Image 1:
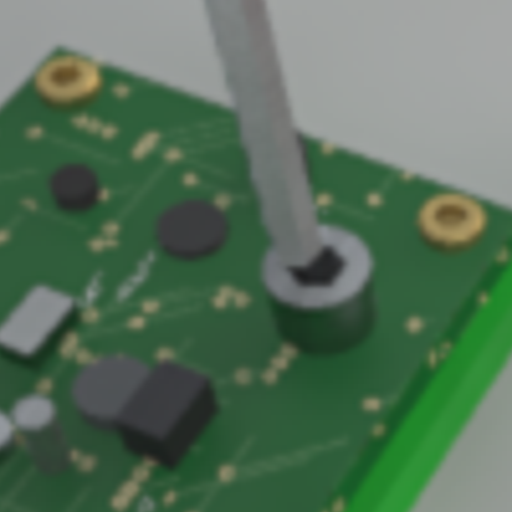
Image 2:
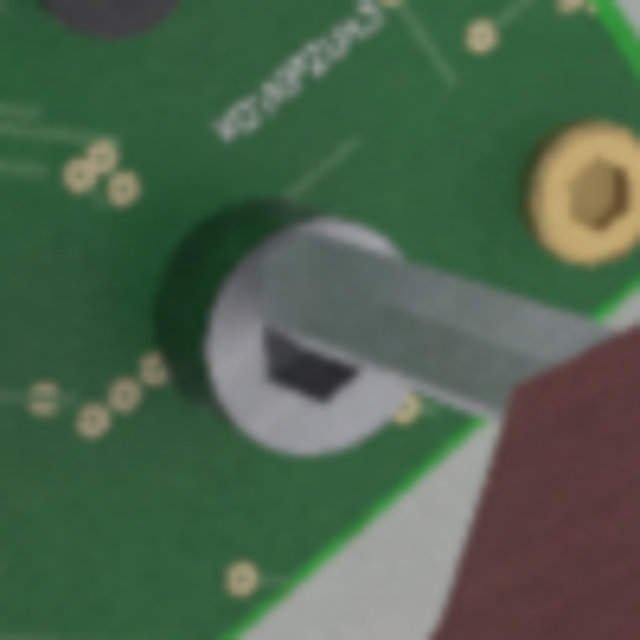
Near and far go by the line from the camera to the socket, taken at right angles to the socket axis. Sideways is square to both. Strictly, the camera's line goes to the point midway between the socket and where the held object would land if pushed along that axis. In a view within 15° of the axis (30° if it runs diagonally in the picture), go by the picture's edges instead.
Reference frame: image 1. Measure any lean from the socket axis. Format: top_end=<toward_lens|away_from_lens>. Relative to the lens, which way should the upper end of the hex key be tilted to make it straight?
top_end=toward_lens
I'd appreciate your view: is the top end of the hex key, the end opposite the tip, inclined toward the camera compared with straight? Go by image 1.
No
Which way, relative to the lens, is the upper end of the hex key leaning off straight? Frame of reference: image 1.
Away from the lens
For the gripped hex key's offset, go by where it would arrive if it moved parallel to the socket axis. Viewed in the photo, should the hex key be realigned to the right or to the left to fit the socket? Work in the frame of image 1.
Right
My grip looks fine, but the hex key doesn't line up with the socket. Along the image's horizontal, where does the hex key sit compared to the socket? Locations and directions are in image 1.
To the left of it.
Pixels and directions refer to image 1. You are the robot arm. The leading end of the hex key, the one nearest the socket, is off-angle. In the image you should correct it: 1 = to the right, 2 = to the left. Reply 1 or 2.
2
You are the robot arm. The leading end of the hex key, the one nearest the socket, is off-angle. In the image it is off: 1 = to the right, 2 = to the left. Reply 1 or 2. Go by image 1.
1
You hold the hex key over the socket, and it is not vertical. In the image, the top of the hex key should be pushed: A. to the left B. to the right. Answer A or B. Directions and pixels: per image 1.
B
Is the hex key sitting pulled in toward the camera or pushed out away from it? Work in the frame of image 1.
Pushed out away from the camera, 2.0 mm.
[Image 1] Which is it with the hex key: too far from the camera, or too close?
Too far from the camera, 2.0 mm.
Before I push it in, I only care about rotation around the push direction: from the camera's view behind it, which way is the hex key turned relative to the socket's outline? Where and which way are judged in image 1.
Clockwise
